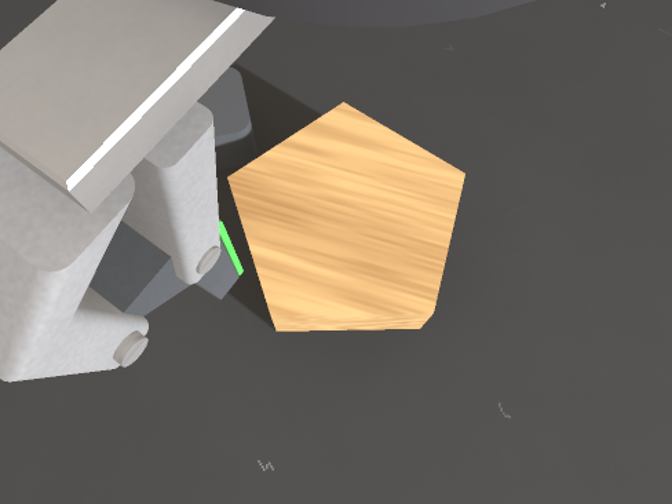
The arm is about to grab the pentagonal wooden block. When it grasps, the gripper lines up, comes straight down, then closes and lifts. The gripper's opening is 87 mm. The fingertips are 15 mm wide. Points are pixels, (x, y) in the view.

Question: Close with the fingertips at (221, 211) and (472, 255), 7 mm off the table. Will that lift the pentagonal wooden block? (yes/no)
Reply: yes
